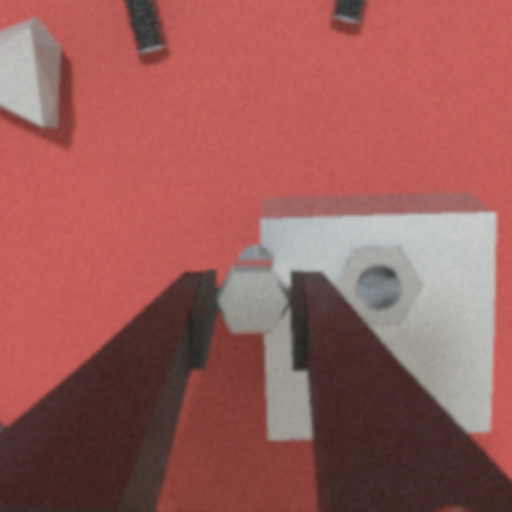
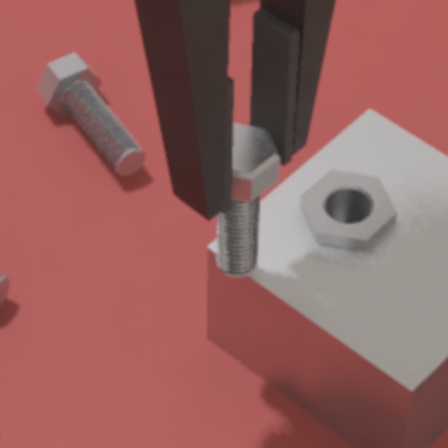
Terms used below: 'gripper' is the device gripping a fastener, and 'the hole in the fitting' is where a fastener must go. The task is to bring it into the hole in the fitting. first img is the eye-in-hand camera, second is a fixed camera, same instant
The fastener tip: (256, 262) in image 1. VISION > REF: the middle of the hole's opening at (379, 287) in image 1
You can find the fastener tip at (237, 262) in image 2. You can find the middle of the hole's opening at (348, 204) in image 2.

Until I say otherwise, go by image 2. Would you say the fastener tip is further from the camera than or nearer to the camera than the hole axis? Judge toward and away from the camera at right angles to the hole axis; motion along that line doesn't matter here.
Nearer

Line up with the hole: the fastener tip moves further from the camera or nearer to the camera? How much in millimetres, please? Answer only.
16.6 mm further

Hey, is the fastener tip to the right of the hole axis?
No

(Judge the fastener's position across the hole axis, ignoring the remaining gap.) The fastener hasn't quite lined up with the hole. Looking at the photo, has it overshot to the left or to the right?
It has overshot to the left.
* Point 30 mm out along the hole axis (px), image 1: (395, 326)
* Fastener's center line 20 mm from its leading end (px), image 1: (254, 285)
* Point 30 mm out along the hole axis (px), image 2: (358, 97)
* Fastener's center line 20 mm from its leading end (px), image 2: (238, 193)
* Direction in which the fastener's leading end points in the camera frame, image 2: [0.03, 0.66, 0.75]
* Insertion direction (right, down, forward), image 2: [0.03, 0.66, 0.75]
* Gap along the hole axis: 0.1 mm
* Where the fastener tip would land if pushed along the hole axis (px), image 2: (237, 262)
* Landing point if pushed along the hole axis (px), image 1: (256, 262)

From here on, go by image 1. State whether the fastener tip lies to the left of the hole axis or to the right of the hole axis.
Left

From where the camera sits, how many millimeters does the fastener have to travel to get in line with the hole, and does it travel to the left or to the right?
26.0 mm, to the right
